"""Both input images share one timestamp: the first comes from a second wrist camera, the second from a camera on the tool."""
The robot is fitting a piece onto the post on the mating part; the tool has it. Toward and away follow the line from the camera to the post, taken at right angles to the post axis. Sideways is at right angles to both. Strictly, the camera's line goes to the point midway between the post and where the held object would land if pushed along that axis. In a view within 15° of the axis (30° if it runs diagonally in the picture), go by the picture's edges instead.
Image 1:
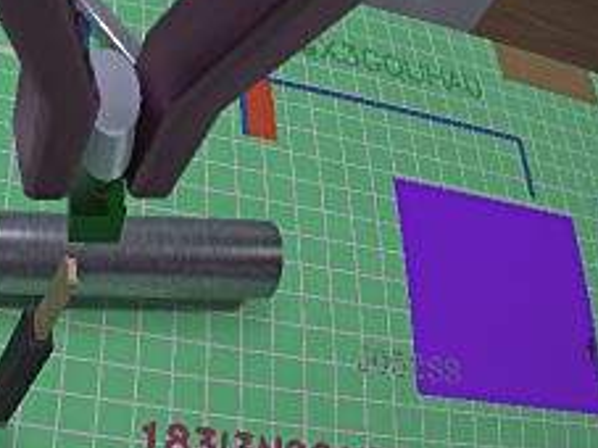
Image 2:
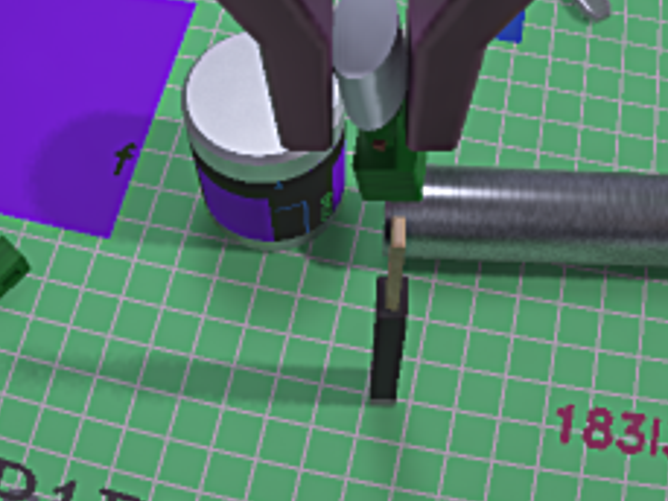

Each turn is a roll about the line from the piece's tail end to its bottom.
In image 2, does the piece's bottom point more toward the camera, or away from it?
away

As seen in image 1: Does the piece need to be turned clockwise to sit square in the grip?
no
